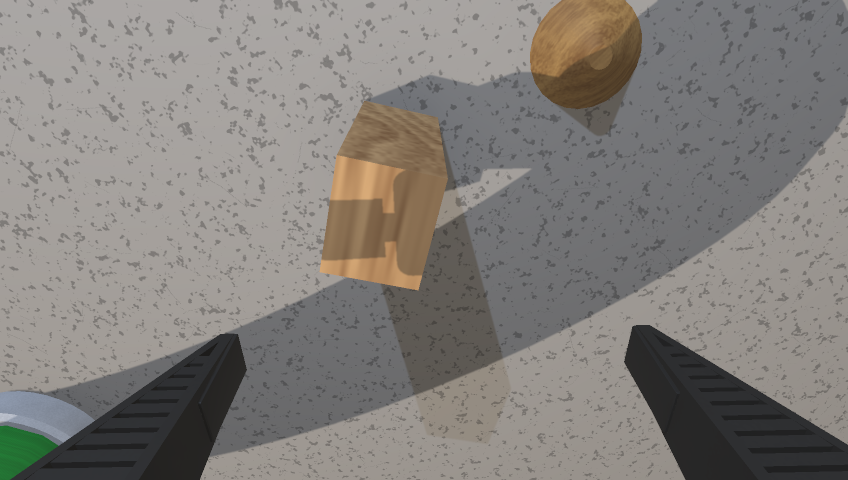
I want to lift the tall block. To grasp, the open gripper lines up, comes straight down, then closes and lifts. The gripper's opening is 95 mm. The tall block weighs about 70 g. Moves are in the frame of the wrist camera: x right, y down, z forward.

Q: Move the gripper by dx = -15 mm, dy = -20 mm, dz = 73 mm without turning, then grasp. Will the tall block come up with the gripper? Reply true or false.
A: false

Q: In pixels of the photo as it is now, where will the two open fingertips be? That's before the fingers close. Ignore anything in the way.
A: [276, 259] and [511, 254]
